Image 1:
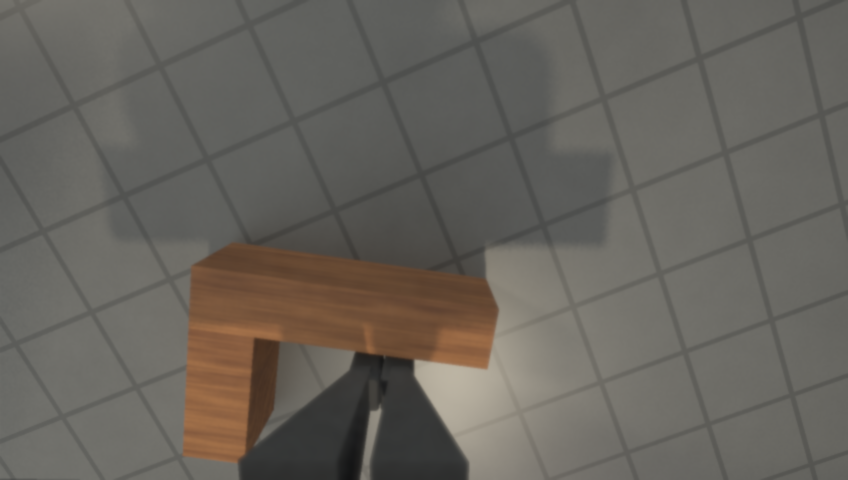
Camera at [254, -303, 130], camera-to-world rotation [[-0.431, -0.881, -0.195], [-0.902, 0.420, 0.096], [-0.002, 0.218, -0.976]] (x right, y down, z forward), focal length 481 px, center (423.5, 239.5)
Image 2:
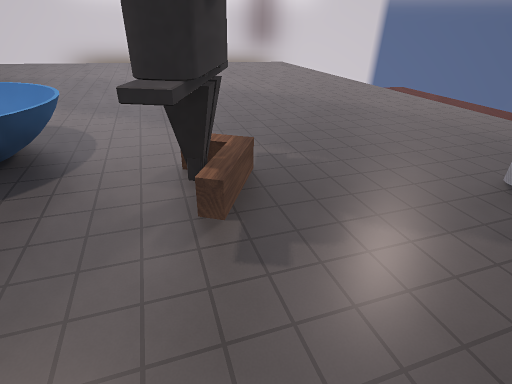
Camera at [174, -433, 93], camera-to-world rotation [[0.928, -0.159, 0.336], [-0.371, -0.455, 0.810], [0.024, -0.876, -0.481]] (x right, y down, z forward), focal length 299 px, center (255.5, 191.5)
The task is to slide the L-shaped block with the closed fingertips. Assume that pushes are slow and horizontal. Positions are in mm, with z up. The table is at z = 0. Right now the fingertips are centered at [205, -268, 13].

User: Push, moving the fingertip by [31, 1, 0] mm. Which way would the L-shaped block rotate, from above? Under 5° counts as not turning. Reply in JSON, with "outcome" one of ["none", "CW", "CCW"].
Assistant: {"outcome": "CCW"}

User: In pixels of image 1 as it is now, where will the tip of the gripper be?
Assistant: [327, 265]

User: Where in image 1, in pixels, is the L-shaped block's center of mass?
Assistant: [312, 325]

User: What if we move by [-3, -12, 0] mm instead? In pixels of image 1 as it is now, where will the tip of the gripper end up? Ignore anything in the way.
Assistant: [431, 355]
